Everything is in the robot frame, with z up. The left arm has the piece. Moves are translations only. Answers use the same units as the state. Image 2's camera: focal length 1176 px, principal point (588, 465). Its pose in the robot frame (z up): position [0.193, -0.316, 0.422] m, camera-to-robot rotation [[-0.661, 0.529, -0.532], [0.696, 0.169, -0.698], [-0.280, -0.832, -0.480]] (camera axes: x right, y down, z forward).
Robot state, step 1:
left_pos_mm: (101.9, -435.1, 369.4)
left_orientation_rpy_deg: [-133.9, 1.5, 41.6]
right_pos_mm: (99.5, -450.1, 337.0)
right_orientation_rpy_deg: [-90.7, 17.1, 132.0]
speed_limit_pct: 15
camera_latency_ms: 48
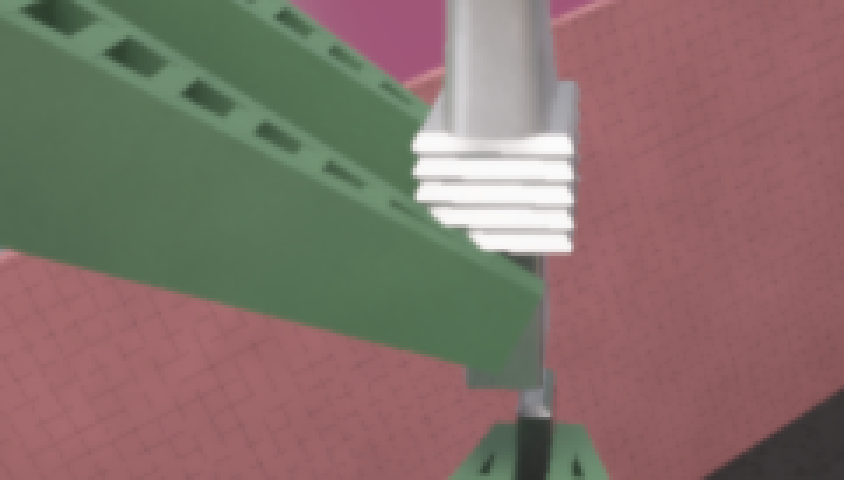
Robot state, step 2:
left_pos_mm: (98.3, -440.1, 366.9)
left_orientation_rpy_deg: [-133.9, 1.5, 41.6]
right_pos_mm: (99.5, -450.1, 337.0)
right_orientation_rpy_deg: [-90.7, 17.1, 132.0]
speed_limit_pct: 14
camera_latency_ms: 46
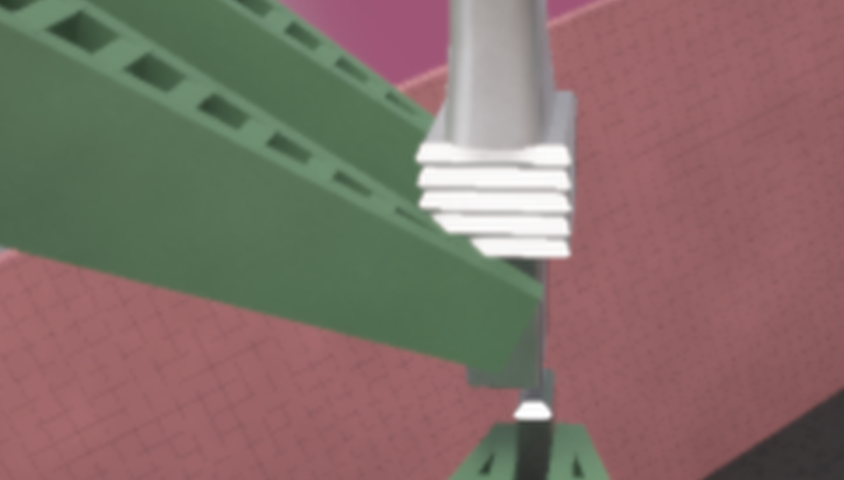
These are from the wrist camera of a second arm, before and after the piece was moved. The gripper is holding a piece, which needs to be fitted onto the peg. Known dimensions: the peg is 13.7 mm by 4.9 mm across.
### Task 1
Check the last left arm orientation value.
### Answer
[-133.9, 1.5, 41.6]

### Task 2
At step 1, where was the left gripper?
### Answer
(101.9, -435.1, 369.4)

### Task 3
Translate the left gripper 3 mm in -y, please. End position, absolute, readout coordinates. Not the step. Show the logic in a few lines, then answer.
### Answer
Now at (98.3, -440.1, 366.9)
Move by (0.0, -3.0, 0.0)
x: 98.3 + 0.0 = 98.3
y: -440.1 - 3.0 = -443.1
z: 366.9 + 0.0 = 366.9
So: (98.3, -443.1, 366.9)
